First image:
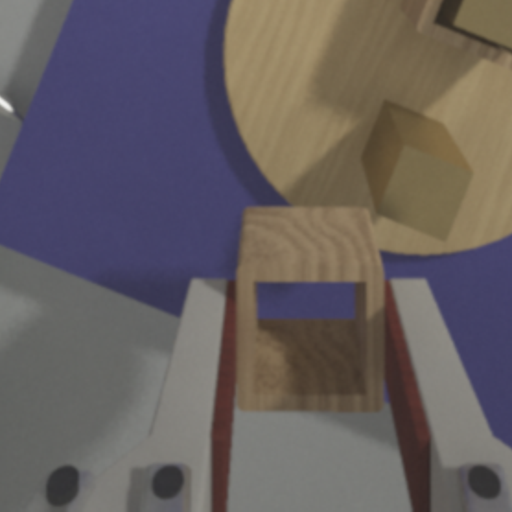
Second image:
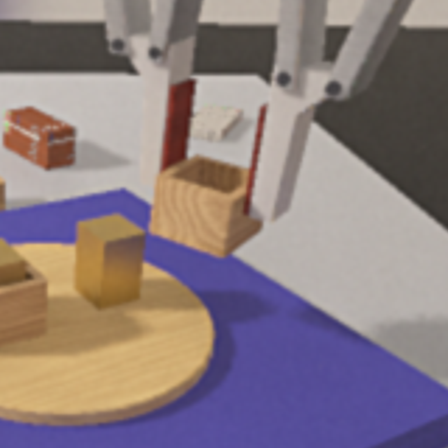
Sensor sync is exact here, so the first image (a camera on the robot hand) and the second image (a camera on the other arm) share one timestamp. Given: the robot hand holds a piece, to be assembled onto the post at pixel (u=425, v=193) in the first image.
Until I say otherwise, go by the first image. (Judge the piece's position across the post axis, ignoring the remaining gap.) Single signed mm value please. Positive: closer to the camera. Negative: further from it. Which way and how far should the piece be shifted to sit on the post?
10.2

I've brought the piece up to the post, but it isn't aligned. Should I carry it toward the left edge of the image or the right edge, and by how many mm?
The right edge, 32.3 mm

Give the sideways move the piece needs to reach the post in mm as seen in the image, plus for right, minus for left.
+32.3 mm

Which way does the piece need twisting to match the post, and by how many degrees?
Clockwise, 22°

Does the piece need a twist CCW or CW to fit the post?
It needs a 22° twist CW.
